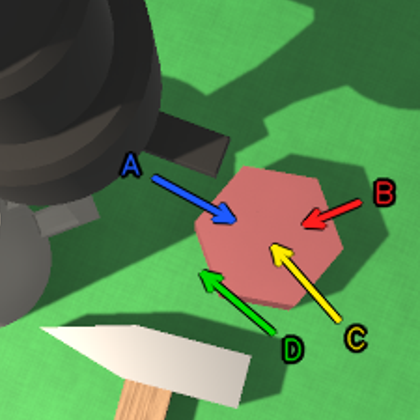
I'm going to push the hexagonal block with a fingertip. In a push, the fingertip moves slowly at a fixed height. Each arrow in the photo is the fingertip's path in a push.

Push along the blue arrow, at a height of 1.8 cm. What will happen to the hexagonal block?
It slides along with almost no turn.
